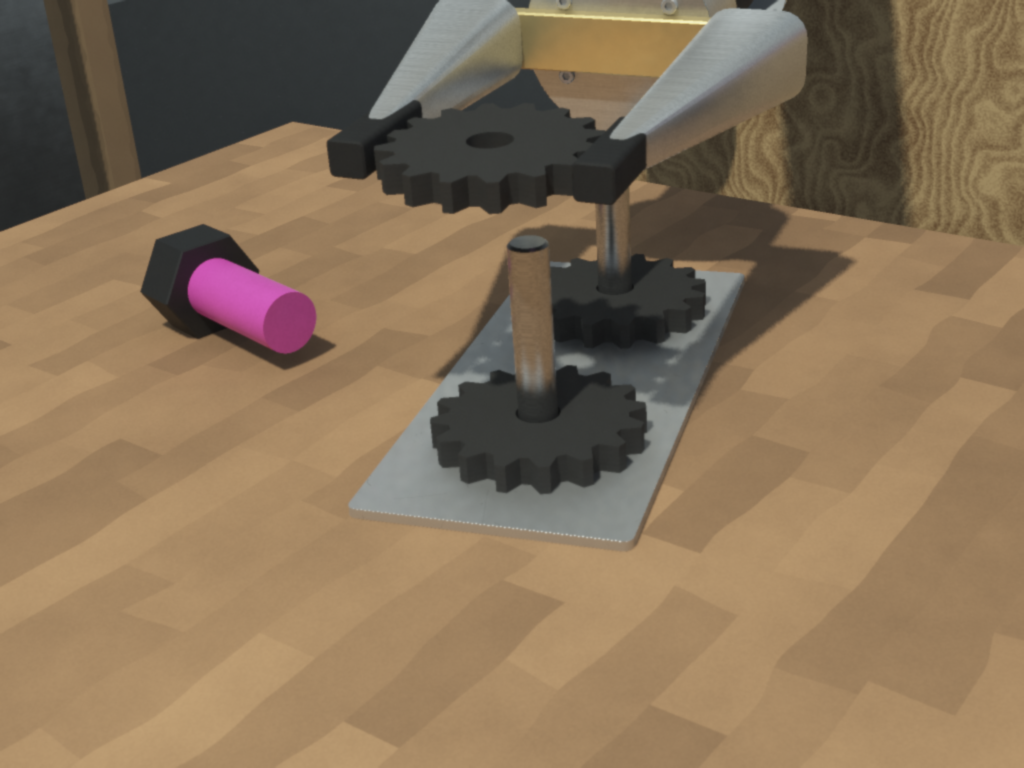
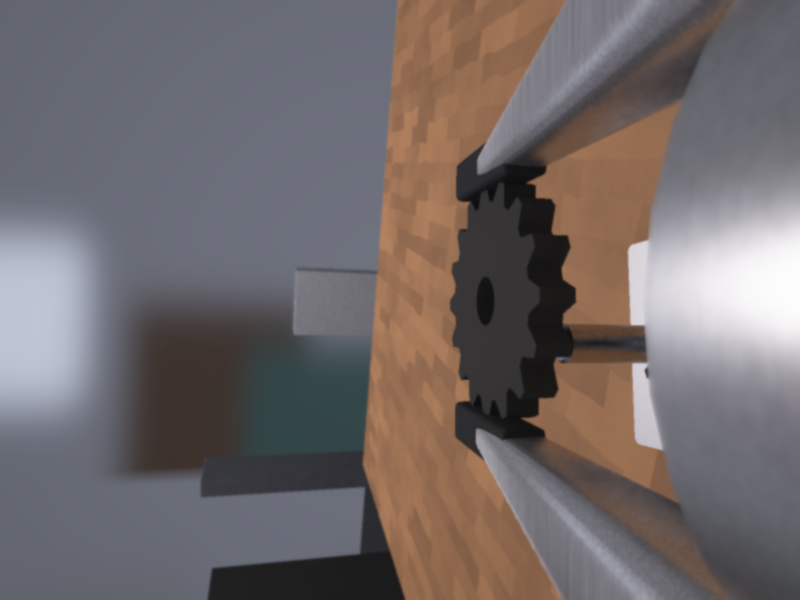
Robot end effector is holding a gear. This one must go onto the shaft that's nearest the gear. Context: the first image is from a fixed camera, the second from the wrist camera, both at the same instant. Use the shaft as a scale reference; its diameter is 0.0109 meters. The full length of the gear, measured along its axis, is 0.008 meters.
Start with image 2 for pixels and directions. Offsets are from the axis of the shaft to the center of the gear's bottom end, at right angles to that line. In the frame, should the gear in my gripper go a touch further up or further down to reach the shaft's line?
down
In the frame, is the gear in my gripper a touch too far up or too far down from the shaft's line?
up
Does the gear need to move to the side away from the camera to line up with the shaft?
Yes
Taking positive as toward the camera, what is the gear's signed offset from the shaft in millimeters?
+6.0 mm
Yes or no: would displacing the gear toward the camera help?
No
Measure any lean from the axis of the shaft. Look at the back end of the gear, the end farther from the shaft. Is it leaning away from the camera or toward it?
Away
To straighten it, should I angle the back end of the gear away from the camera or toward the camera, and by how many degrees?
Toward the camera, 2 degrees
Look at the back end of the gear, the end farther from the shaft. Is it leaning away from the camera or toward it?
Away
